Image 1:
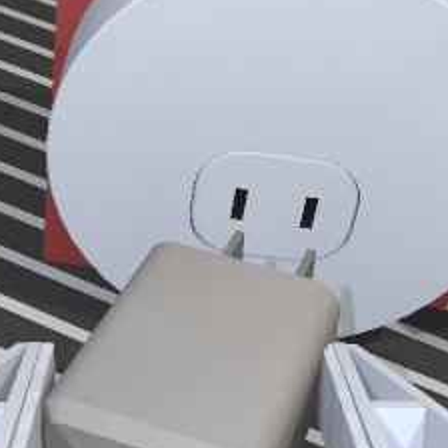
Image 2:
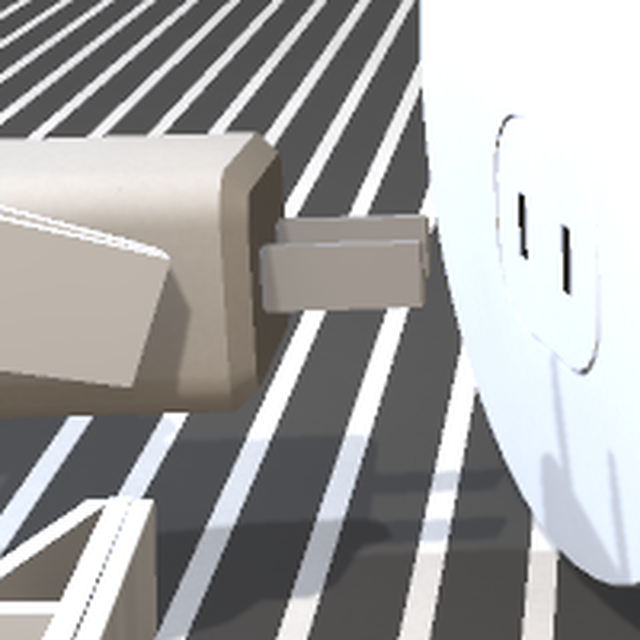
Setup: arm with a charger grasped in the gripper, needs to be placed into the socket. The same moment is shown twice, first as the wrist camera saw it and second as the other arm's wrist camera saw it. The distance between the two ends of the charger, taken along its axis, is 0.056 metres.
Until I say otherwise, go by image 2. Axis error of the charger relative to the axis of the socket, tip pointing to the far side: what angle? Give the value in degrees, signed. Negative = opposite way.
-18
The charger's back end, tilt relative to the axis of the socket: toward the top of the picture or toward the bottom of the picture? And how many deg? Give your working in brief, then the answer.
Tip at (427, 259)
20 mm back along its center line: (225, 265)
If it were straight, that would be at (227, 288)
The difference has a component of 23.9 px toward the top of the picture
At about 10.27 px/mm, that's 23.9 / 10.27 = 2.3 mm
Its back end leans asin(2.3 / 20) = 7° that way, so its tip points toward the bottom of the picture
Answer: 7 degrees up
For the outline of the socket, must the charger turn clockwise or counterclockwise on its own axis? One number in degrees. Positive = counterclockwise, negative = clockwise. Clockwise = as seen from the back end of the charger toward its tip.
-6
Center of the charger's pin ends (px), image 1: (275, 253)
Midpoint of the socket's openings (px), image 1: (274, 208)
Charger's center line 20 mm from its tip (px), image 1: (234, 326)
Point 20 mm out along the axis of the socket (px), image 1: (275, 284)
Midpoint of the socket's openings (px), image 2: (544, 242)
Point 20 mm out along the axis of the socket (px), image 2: (353, 270)
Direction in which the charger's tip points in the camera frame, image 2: [1.00, -0.03, 0.04]
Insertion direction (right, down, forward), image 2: [0.93, -0.13, 0.35]
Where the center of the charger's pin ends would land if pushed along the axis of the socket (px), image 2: (544, 241)
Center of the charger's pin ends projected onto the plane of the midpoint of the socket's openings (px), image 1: (274, 208)
